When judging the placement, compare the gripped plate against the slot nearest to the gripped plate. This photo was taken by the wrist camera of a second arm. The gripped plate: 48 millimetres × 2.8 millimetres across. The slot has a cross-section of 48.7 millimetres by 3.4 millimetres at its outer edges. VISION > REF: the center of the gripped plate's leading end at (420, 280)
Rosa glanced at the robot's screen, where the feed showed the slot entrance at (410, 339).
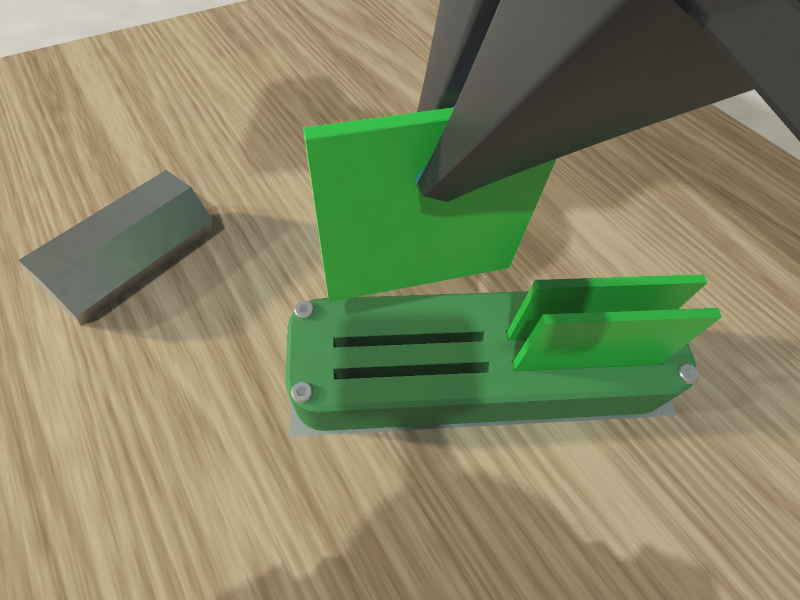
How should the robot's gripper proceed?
Turn the gripped plate 10.1 deg clockwise, as seen from its rear end. Then push it straight in.
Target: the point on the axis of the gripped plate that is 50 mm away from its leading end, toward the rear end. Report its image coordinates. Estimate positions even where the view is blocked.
(445, 126)
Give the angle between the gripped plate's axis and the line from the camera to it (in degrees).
32.4 deg
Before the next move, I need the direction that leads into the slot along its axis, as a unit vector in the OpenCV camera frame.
[-0.05, 0.49, 0.87]
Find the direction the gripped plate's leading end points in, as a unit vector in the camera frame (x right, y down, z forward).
[-0.05, 0.49, 0.87]
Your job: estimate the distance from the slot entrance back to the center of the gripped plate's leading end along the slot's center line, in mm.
35.3 mm
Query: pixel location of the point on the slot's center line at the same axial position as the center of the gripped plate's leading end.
(419, 280)
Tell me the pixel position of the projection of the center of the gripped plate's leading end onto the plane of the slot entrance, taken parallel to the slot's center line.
(410, 339)
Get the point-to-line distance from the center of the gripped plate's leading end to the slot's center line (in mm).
0.1 mm
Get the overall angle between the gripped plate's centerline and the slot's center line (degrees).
0.0 deg
